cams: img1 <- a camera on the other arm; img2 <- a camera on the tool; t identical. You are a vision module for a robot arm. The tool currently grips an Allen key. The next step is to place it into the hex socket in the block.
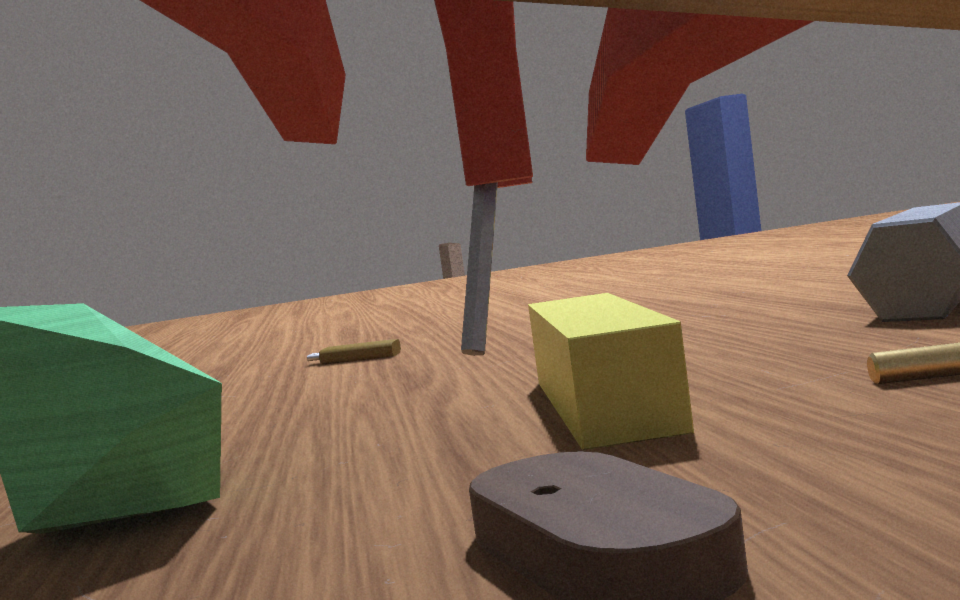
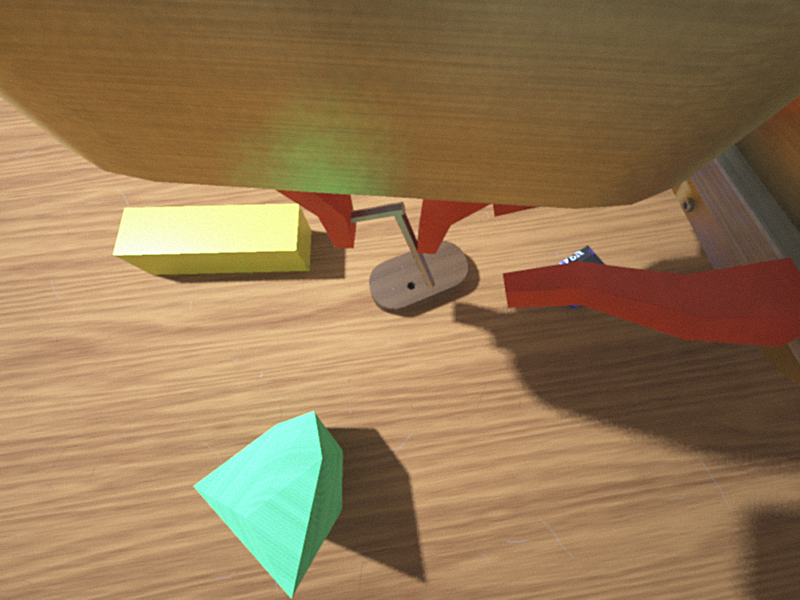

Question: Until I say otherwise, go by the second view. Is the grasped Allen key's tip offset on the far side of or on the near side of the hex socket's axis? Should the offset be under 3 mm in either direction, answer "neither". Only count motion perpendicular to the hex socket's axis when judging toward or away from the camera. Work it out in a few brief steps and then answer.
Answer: The second view: tip at [431, 284], hex socket at [411, 285]
The first view: tip at [472, 353], hex socket at [545, 490]
Let g be the gap along the axis, d the offset away from the second view's camera, and s the offset to the right in the second view
s ≈ 8.8 mm
In the second view it looks 1.8 mm out along the axis: 0.34 g + 0.94 d - 0.07 s = 1.8
In the first view it looks 21.5 mm out along the axis: 0.96 g - 0.06 d - 0.29 s = 21.5
Solving: g = 24.7 mm, d = -6.3 mm
So: near side
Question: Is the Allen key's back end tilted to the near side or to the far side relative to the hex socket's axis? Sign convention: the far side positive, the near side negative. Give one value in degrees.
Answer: 7
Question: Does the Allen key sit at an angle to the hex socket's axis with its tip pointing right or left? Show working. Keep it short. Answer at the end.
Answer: Tip at [431, 284]
30 mm back along its center line: [411, 241]
If it were straight, that would be at [441, 255]
The difference has a component of 31.9 px left
At about 2.85 px/mm, that's 31.9 / 2.85 = 11.2 mm
Its back end leans asin(11.2 / 30) = 22° that way, so its tip points right
So: right
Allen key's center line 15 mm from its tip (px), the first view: [480, 259]
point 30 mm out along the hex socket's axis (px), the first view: [520, 307]
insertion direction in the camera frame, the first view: [0.14, 0.99, 0.09]
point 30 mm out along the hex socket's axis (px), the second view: [415, 261]
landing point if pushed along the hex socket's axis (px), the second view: [425, 301]
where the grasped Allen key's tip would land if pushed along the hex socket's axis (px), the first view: [495, 510]
